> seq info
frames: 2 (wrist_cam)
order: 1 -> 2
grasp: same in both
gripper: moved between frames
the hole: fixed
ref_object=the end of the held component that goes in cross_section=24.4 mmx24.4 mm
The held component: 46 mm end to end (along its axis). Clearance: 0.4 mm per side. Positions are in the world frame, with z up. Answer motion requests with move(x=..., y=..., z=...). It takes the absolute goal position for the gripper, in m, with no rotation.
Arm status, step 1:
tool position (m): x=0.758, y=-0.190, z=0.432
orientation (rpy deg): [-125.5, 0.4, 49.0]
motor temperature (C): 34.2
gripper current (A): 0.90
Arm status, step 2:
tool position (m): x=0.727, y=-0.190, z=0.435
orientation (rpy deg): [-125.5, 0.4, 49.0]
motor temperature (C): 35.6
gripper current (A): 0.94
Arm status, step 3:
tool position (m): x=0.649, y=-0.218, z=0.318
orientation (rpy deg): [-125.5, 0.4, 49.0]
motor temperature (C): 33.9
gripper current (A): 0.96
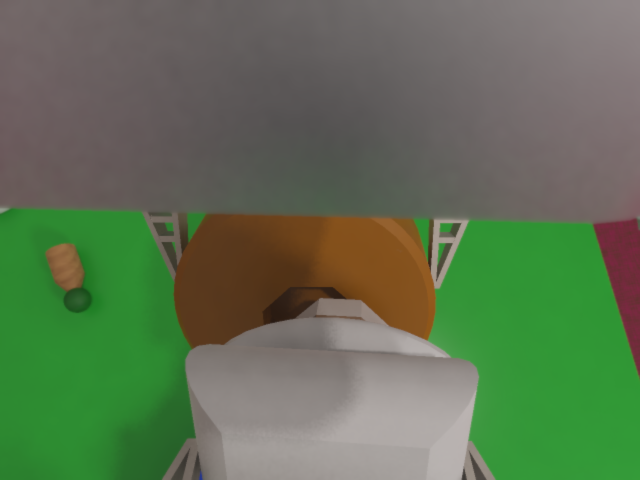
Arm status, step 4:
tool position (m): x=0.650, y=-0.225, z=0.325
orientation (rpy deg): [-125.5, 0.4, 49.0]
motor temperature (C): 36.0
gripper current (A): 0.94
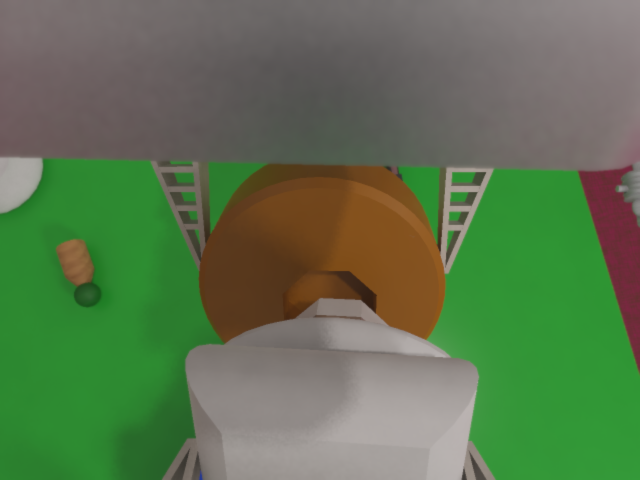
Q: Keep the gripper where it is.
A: move(x=0.650, y=-0.225, z=0.325)
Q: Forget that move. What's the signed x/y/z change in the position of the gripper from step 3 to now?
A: x=0.001, y=-0.007, z=0.007
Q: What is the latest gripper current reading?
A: 0.94 A
